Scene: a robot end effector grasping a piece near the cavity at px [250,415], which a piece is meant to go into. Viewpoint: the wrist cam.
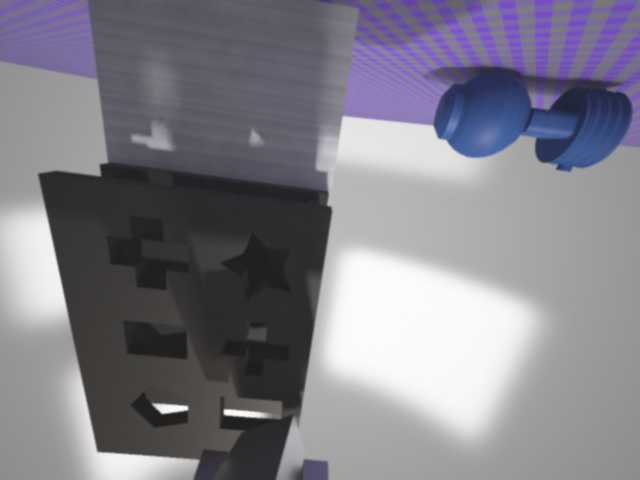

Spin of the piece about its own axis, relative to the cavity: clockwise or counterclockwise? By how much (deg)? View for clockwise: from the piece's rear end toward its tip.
counterclockwise, 26°
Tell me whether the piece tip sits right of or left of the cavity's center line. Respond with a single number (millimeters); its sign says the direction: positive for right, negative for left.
11.6
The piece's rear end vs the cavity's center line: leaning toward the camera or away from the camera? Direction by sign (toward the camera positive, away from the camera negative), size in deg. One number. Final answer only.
31
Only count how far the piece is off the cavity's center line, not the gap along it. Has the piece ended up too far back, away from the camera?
Yes
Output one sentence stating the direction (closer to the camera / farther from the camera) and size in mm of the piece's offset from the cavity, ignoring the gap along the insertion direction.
The piece is 5.5 mm farther from the camera.
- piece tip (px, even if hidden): [273, 443]
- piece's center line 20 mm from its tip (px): [263, 472]
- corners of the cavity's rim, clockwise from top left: [220, 396], [282, 401], [278, 433], [219, 428]
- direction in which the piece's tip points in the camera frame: [0.02, 0.19, 0.98]
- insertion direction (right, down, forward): [-0.01, -0.36, 0.93]
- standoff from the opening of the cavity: 6.5 mm
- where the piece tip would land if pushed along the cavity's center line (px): [275, 427]
